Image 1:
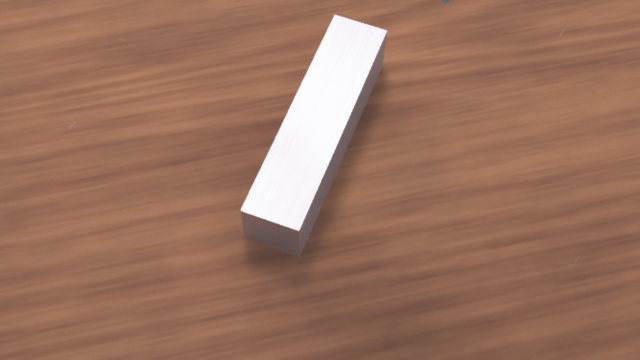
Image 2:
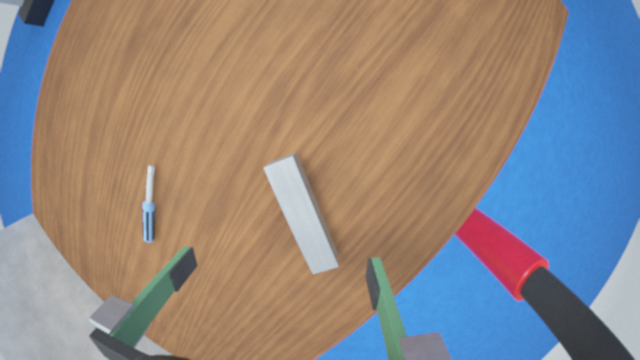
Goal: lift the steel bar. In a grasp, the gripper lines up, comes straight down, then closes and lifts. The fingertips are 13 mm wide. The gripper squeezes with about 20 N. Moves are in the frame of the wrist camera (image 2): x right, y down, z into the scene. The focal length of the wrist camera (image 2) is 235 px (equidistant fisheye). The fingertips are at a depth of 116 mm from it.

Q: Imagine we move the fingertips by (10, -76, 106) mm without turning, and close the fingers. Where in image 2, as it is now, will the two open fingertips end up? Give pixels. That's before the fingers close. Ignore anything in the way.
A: (257, 147) and (355, 148)

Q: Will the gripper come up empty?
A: Yes.
